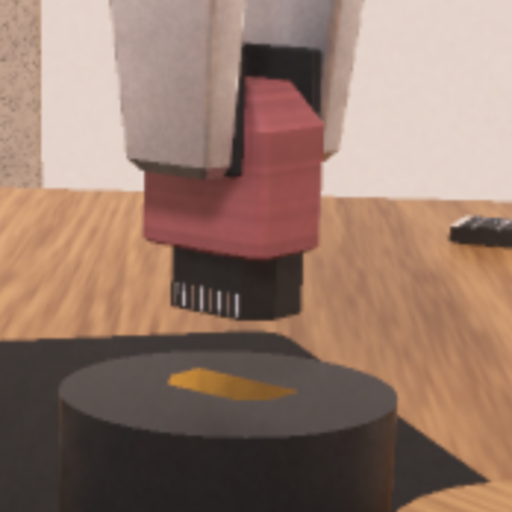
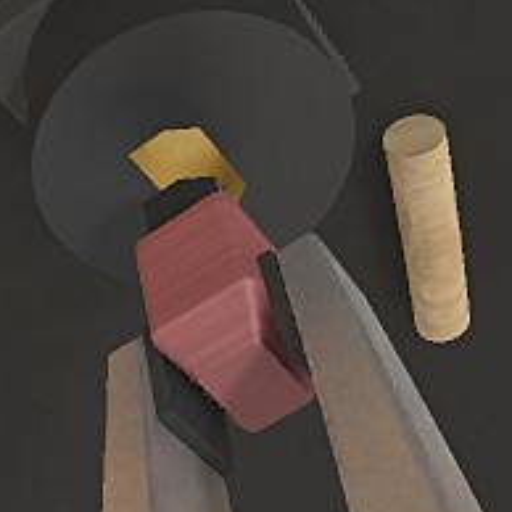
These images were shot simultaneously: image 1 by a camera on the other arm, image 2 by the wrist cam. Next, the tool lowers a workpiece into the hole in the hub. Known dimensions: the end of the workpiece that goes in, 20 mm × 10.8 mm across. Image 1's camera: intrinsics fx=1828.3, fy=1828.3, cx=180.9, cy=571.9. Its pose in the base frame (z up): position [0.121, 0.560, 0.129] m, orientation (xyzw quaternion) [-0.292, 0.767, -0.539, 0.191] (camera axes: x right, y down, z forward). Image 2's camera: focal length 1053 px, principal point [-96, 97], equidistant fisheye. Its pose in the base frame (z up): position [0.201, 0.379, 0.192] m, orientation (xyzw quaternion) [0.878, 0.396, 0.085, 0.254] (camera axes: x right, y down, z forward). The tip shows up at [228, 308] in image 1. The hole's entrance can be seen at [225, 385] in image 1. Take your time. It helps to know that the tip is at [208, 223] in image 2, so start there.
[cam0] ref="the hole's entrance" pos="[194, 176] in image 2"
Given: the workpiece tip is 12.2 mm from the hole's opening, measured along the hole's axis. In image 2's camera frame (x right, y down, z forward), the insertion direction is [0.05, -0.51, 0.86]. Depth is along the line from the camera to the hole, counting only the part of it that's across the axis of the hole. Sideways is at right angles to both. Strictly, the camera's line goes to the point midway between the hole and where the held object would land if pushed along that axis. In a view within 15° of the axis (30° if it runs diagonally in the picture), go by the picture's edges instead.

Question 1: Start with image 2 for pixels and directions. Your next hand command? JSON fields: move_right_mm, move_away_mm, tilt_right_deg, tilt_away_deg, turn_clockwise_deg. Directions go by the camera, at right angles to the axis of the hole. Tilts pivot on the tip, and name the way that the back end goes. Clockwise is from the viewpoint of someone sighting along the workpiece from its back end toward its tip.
{"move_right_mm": 0.0, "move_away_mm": 0.0, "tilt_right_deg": 0, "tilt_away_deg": 0, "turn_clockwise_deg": 0}
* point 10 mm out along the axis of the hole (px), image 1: [227, 322]
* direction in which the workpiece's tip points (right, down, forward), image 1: [-0.02, 0.94, 0.35]
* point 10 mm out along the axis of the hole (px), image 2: [205, 214]
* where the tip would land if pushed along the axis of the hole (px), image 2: [194, 176]
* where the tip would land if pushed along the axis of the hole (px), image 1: [225, 385]
